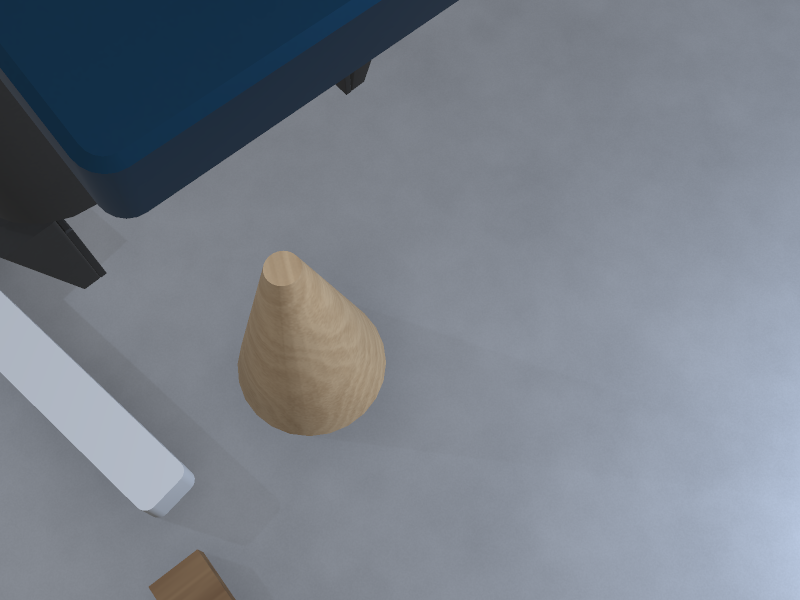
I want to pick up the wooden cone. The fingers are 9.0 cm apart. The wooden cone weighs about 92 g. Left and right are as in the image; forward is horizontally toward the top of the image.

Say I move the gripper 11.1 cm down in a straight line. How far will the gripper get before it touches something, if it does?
About 9.2 cm
